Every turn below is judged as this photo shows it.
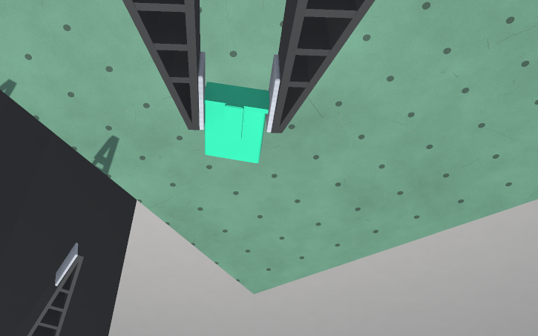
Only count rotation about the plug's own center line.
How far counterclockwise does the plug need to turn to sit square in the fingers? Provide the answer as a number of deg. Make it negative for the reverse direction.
9
